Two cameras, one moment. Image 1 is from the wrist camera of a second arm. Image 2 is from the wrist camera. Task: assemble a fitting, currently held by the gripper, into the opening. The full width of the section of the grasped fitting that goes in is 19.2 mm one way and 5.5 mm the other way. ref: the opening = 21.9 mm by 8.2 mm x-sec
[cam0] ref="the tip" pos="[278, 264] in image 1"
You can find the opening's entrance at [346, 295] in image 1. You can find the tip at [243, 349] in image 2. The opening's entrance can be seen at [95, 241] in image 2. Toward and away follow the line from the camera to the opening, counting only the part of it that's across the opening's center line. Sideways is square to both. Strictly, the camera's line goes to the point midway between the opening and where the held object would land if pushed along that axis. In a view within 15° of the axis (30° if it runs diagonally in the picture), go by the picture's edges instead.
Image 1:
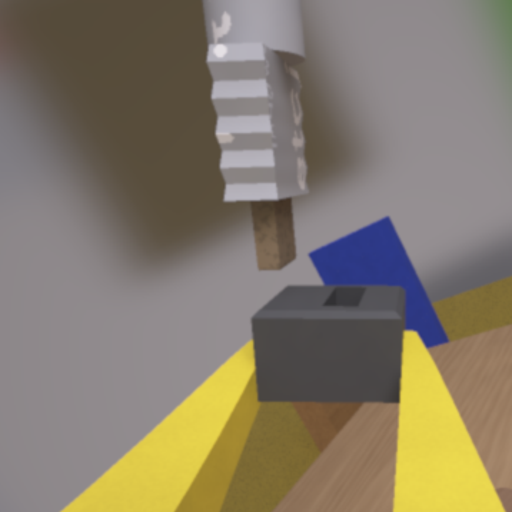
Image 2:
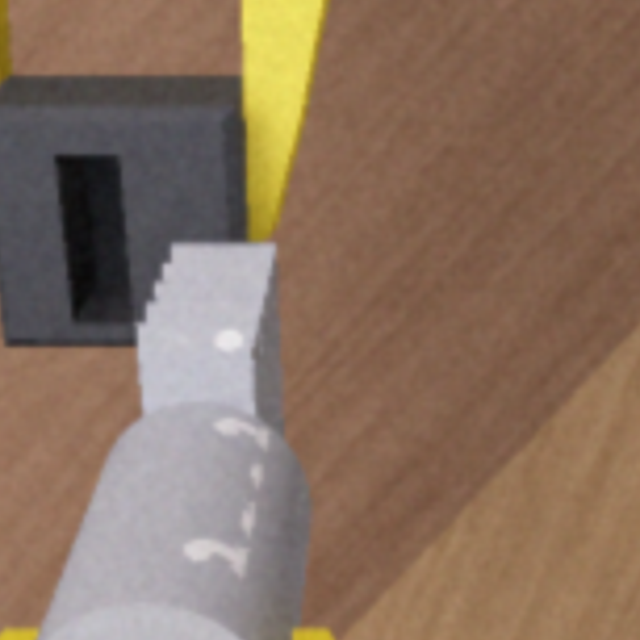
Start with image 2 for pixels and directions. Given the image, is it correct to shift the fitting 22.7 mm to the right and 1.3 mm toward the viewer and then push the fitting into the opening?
No. That move goes the wrong way. Shift the fitting 22.7 mm to the left and 1.3 mm toward the viewer. Then push it straight in.
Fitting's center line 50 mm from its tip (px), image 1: [257, 53]
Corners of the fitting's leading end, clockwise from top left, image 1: [259, 270], [277, 259], [295, 258], [280, 270]
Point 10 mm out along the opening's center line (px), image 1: [344, 254]
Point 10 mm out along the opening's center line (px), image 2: [79, 264]
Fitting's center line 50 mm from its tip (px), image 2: [204, 512]
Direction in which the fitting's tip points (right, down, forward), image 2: [0.01, -0.52, 0.85]
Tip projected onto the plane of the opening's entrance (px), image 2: [248, 334]
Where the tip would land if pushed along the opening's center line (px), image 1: [280, 285]

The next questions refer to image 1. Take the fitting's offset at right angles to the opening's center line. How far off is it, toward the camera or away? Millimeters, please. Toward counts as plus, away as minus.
-15.7 mm

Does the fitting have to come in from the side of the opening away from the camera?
Yes
